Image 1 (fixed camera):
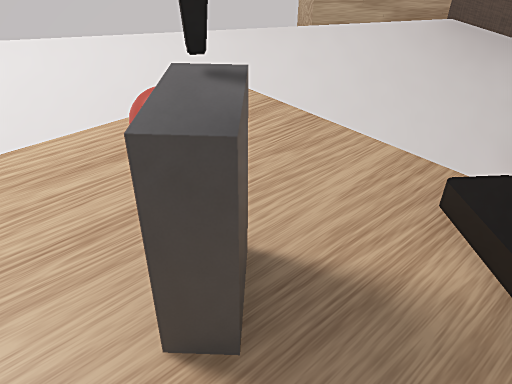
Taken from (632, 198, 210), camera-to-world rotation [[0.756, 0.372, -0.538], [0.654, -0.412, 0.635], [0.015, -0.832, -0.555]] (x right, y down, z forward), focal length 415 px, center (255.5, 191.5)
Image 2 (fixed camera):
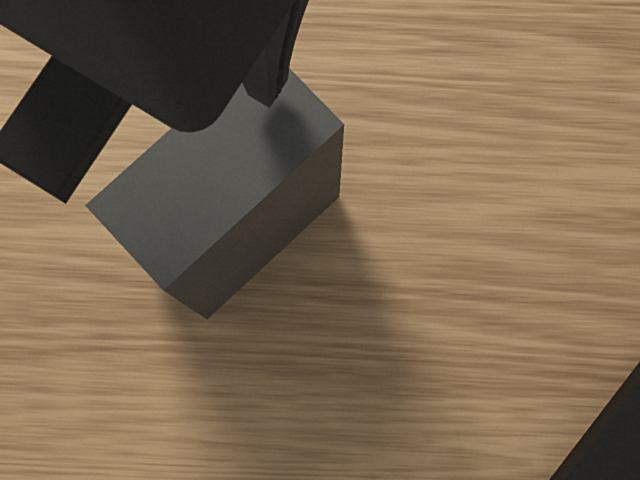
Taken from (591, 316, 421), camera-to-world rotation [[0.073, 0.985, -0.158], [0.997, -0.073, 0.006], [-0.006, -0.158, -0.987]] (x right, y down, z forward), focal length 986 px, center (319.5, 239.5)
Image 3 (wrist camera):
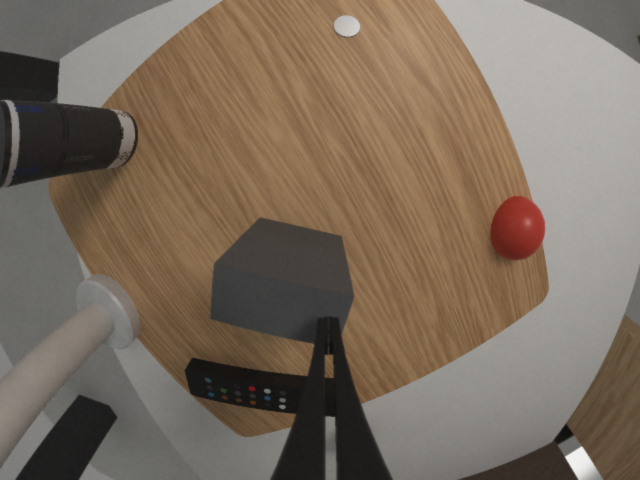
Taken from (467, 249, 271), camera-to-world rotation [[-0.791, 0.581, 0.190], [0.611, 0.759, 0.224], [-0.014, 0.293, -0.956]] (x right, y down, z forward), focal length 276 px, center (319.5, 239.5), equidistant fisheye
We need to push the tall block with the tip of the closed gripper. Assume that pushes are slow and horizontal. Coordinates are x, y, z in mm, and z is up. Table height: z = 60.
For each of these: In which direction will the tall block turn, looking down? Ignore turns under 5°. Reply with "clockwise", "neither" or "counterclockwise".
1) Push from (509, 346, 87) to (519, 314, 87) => neither
